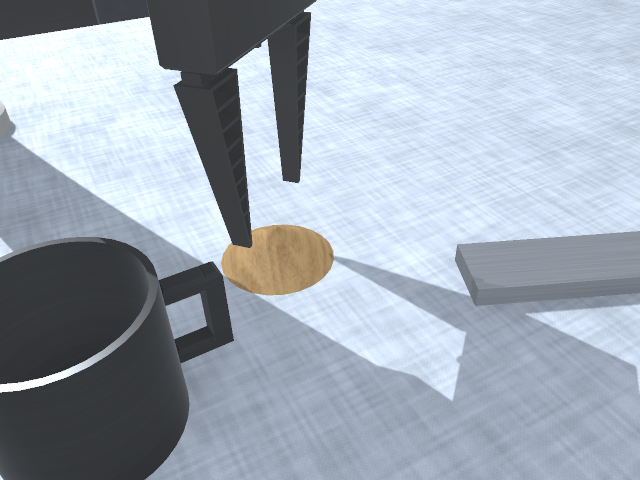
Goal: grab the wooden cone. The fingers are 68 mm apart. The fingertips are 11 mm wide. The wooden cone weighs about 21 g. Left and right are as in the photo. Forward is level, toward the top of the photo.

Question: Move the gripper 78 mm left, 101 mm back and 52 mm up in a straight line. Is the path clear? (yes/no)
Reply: no
